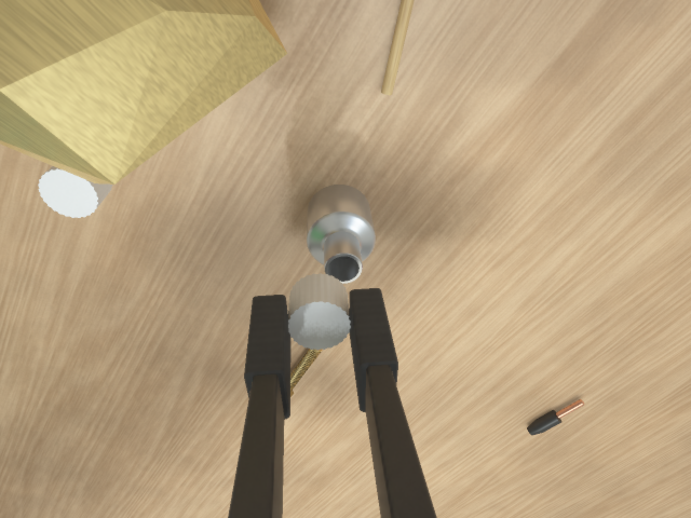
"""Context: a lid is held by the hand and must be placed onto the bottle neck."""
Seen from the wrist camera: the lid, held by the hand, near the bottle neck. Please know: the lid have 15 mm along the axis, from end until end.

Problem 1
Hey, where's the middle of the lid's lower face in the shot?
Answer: (318, 297)
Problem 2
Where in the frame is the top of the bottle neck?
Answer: (343, 269)
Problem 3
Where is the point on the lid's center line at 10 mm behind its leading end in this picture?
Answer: (319, 316)
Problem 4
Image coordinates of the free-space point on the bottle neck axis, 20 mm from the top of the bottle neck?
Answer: (346, 307)
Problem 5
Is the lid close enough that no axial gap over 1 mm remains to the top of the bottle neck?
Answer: No
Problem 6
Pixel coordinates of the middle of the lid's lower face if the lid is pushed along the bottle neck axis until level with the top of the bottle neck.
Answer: (318, 278)
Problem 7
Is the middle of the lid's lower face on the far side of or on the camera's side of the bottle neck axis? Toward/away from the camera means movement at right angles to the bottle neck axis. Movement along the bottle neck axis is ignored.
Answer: Far side
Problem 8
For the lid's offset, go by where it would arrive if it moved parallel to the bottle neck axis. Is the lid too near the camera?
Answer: No
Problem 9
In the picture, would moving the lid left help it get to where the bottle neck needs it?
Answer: No
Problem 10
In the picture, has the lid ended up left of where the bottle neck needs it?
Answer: Yes
